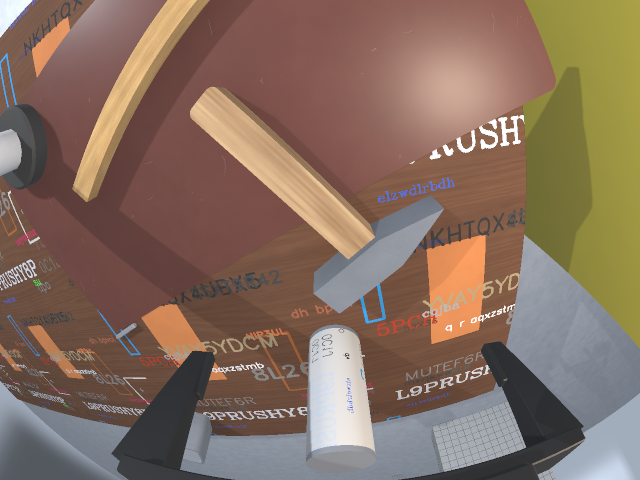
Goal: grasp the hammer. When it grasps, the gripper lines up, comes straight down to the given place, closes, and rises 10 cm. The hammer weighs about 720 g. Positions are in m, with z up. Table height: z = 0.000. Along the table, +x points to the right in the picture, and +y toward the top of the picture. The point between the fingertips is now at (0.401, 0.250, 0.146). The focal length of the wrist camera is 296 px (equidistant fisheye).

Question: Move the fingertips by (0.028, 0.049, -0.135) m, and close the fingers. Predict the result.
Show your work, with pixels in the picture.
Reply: Open fingertips: (301, 152) and (444, 157)
Their height above the table: 0.012 m
Way in: a finger hits the hammer at (294, 158).
Answer: A finger hits the hammer on the way in.

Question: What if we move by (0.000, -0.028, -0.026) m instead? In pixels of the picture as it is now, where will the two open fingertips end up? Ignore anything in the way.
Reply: (240, 354) and (445, 349)

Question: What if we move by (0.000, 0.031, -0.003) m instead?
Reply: (196, 284) and (504, 279)

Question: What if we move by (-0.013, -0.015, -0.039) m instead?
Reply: (216, 316) and (419, 315)

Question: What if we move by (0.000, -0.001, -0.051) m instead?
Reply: (241, 280) and (441, 278)
